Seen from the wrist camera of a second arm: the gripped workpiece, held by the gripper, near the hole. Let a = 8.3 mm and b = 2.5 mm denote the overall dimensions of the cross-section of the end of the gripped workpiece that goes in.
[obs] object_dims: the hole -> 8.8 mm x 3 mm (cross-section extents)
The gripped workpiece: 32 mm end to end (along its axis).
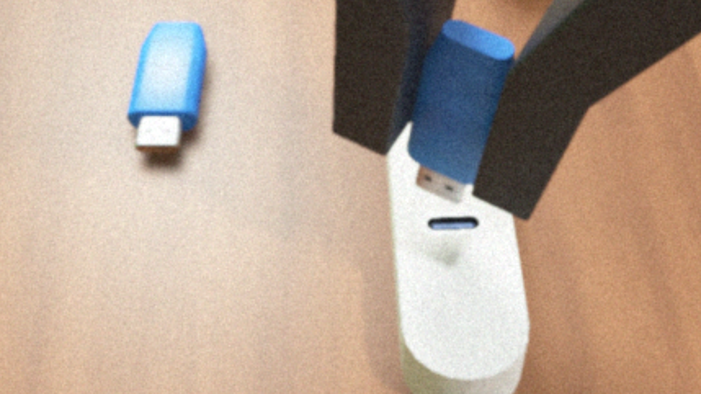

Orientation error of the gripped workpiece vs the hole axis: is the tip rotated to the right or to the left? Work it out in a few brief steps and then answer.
Tip at (438, 191)
30 mm back along its center line: (475, 51)
If it were straight, that would be at (448, 51)
The difference has a component of 26.9 px to the right
At about 7.33 px/mm, that's 26.9 / 7.33 = 3.7 mm
Its top leans asin(3.7 / 30) = 7° that way, so its tip points to the left
Answer: Left
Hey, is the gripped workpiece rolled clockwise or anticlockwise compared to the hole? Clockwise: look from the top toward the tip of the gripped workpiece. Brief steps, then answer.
Across its tip, its midline runs from (415, 181) to (461, 202)
Matched to the hole, that would run from (412, 190) to (463, 192)
So it's rolled about 29° clockwise
Answer: Clockwise
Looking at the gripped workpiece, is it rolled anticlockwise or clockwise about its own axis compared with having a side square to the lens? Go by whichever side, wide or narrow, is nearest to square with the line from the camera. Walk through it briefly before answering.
Across its tip, its midline runs from (415, 181) to (461, 202)
Square to the camera, that would run from (413, 185) to (463, 198)
So it's rolled about 13° clockwise
Answer: Clockwise
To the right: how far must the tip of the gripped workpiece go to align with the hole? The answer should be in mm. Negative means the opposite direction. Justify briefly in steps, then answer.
Tip at (438, 191), hole at (453, 223)
Gap along the axis ≈ 6.9 mm
Pushed straight in, it lands at (436, 218)
Its miss has a component of 17.2 px to the left
Scale that way ≈ 6.12 px/mm
Offset = 17.2 / 6.12 = 2.8 mm
Answer: 2.8
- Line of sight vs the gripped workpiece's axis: 41°
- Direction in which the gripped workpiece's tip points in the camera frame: [-0.12, 0.61, 0.78]
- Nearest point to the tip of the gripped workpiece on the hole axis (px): (455, 196)
